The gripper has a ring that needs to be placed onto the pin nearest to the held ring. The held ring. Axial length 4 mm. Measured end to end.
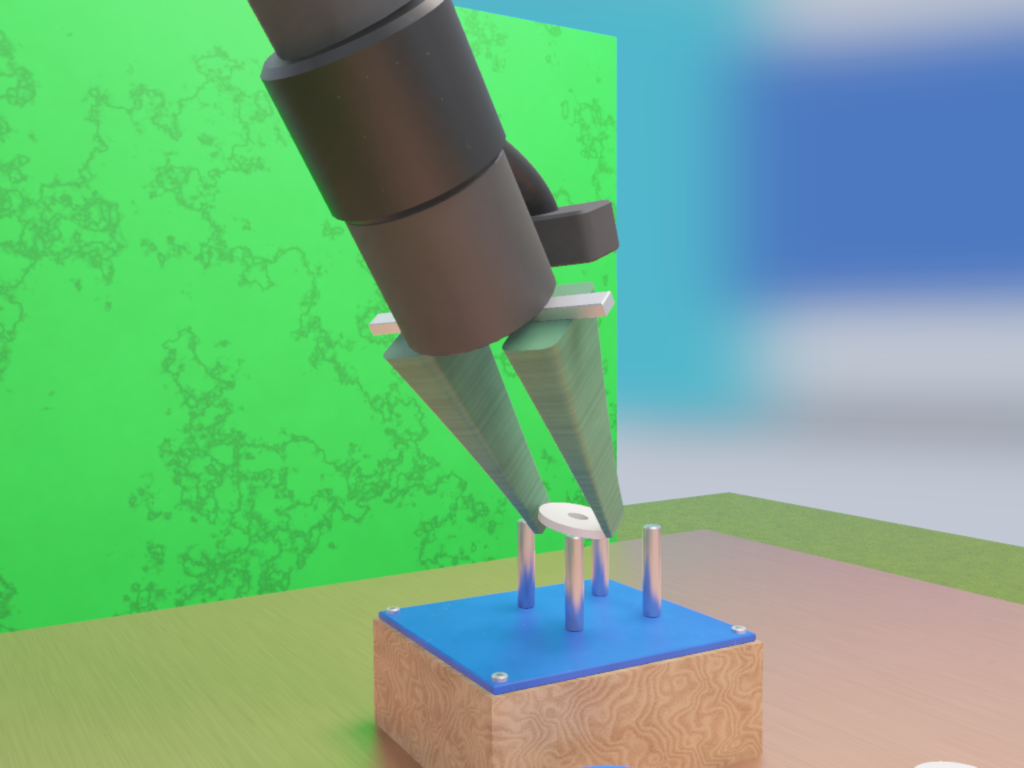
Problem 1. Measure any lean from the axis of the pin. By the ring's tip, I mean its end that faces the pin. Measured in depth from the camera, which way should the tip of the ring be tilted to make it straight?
Toward the camera
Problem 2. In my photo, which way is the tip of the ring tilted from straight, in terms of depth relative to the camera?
Away from the camera
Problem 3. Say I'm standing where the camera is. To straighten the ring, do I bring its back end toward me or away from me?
Away
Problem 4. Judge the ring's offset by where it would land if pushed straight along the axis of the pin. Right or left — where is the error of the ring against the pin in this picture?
Right
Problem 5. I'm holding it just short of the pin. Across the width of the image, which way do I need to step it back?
To the left.
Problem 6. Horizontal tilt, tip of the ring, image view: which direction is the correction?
Right
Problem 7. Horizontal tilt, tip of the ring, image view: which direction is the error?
Left
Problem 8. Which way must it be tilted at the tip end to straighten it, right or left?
right
